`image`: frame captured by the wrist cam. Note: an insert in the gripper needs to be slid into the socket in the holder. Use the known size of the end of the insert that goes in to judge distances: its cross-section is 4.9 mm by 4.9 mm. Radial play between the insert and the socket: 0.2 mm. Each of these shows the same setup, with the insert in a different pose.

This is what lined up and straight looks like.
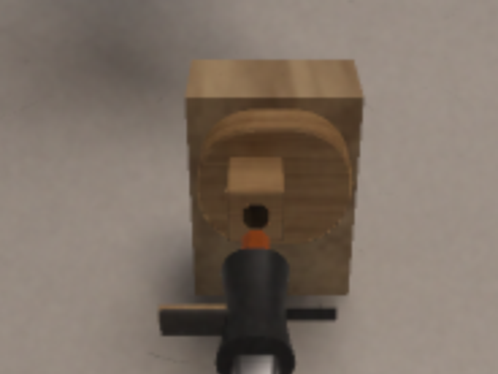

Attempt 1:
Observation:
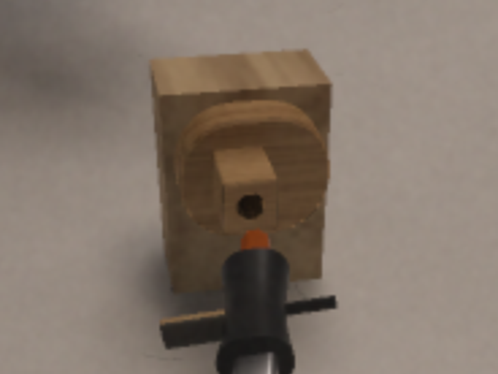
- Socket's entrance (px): x=251, y=207
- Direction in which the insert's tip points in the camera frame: [0.00, -0.60, 0.80]
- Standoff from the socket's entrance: 12.0 mm

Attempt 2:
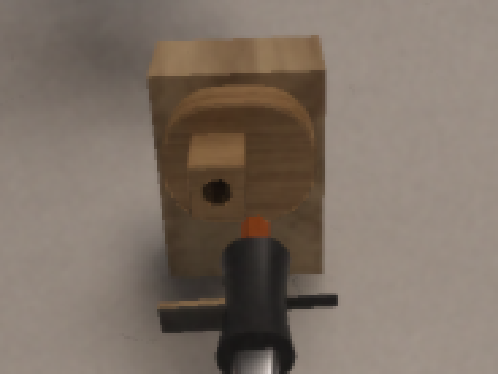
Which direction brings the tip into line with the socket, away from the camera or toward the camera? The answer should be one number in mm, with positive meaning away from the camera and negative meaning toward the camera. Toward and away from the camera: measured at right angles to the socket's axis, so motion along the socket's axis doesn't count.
-0.7
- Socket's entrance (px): x=216, y=192
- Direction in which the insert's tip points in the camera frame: [0.00, -0.65, 0.76]
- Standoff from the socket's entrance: 11.1 mm

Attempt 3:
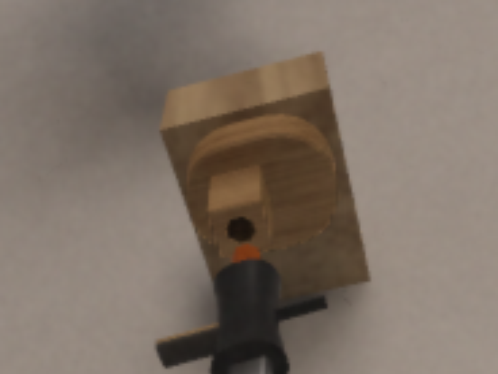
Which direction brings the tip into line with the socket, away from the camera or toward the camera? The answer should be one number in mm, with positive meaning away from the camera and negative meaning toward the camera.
+0.7
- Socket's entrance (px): x=240, y=230
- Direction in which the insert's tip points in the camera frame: [-0.02, -0.56, 0.83]
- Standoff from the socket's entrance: 10.2 mm

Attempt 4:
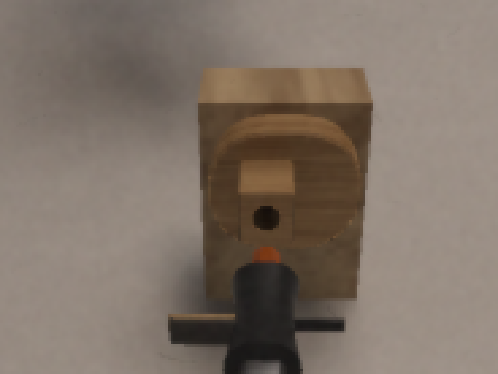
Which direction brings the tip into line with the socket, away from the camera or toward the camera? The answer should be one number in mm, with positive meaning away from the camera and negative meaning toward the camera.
-2.0
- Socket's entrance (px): x=266, y=219
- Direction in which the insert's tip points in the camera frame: [0.03, -0.56, 0.83]
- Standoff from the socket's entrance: 10.8 mm

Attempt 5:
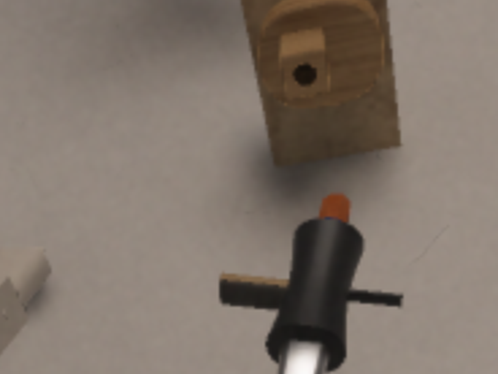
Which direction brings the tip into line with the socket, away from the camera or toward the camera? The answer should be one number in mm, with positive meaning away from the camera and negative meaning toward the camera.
+2.7
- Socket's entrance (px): x=305, y=75
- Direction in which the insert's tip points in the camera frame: [0.19, -0.71, 0.68]
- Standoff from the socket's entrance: 65.5 mm

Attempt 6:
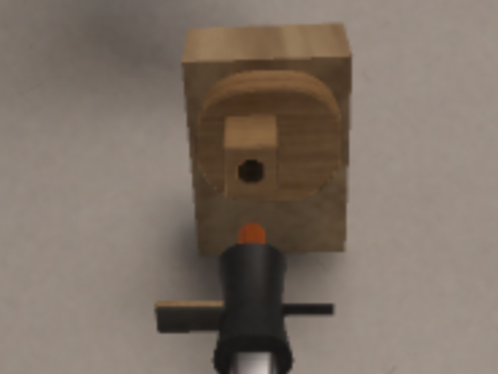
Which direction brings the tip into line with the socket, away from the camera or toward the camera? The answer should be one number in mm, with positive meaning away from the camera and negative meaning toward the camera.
-1.4
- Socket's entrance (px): x=251, y=172
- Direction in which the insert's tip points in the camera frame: [-0.01, -0.62, 0.78]
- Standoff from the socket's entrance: 21.5 mm

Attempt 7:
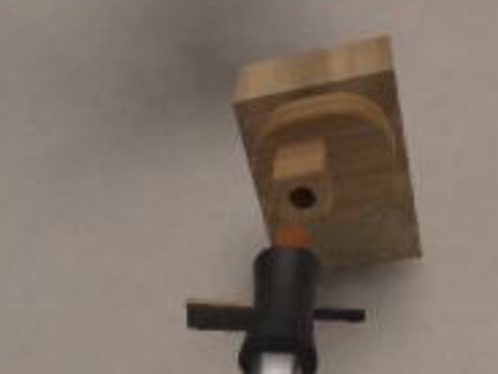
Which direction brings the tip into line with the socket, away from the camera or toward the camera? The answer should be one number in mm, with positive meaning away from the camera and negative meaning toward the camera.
+5.4
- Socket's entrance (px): x=302, y=198
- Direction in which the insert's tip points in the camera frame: [0.08, -0.61, 0.78]
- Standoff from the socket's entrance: 24.5 mm
